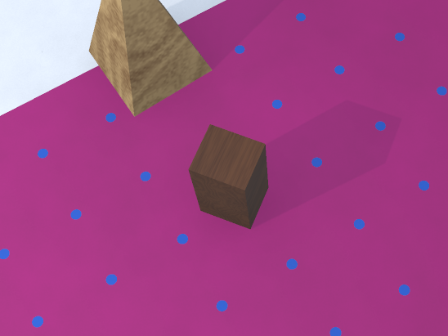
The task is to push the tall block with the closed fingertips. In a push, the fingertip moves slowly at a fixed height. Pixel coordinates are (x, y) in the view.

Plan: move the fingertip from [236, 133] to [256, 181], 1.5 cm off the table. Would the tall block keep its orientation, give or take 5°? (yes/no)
no
